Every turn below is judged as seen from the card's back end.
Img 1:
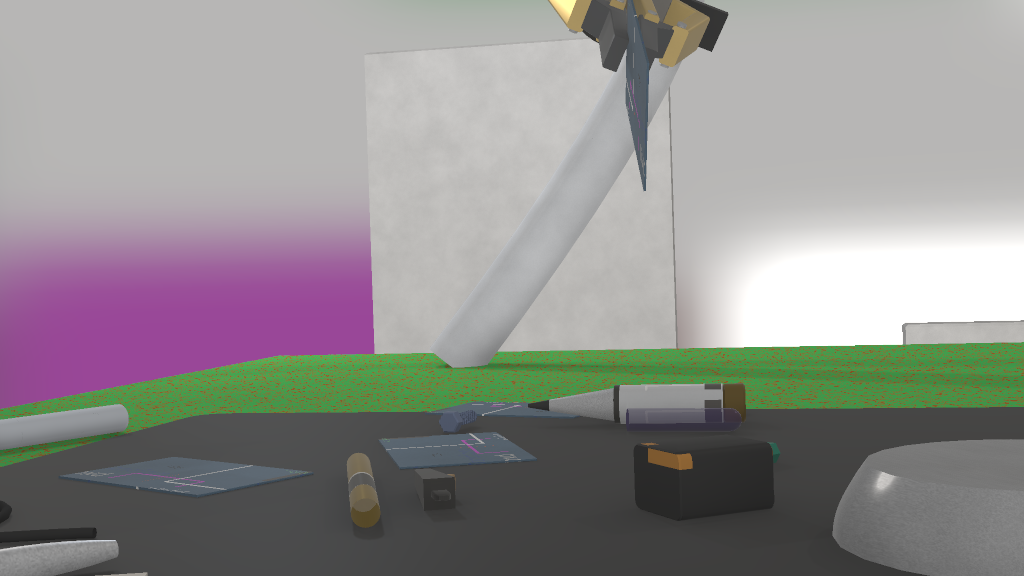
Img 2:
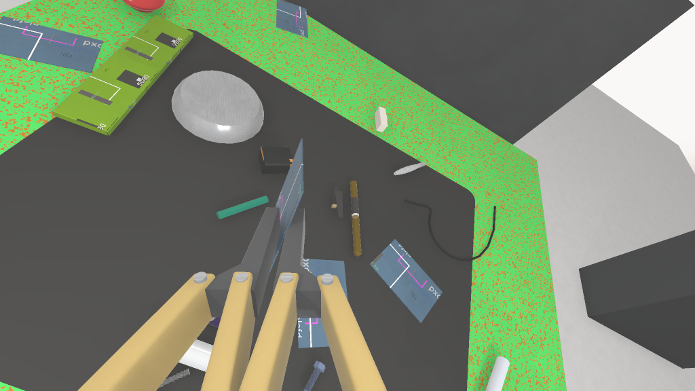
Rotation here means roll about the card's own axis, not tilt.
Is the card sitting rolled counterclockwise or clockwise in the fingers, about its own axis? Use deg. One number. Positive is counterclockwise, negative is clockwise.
-21.6
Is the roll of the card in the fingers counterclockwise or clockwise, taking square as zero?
clockwise
